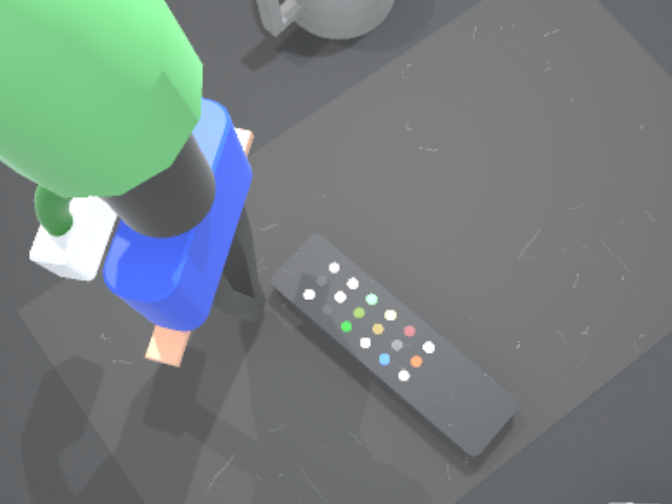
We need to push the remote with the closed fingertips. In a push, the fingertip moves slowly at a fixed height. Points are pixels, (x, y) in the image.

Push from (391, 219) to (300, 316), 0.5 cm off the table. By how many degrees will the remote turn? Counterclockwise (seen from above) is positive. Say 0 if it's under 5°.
31
